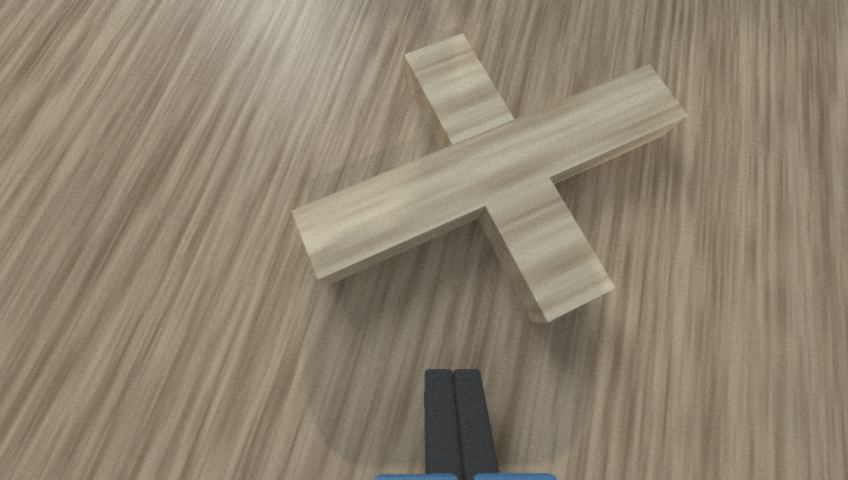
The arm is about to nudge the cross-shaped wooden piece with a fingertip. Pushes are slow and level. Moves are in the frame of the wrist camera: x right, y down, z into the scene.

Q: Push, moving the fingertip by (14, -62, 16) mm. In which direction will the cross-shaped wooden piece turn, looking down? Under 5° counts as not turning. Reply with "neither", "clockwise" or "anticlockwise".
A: neither

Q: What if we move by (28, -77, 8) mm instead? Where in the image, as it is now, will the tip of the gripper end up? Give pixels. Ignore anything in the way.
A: (539, 127)
